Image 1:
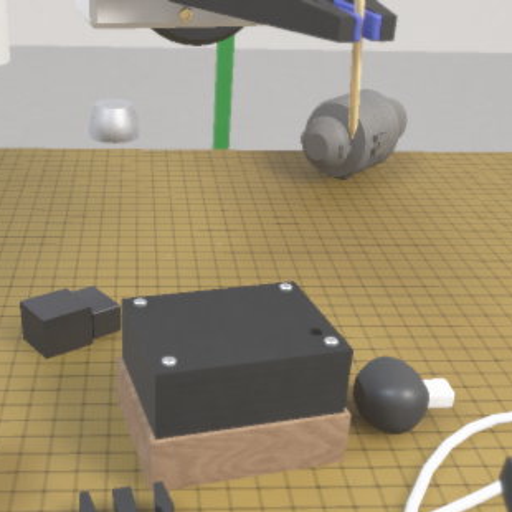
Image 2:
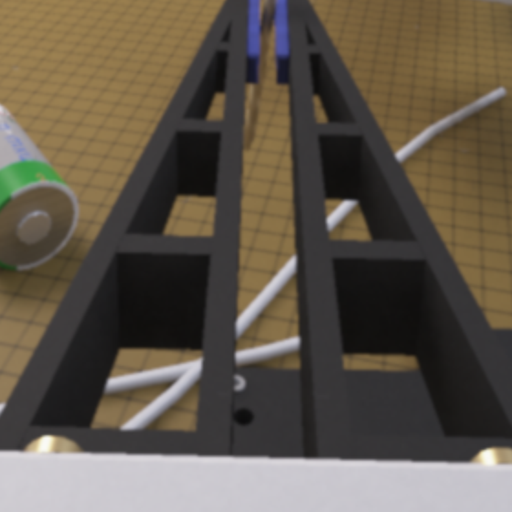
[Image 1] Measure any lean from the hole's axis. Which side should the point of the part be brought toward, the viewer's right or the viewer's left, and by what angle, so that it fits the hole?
The viewer's left, 4.4°

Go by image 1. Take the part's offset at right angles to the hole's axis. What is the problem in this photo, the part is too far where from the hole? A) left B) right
B

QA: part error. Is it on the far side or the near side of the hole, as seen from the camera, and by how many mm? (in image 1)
Near side, 5.5 mm

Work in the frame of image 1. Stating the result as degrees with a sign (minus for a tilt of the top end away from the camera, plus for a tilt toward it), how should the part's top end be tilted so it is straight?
-6.0°
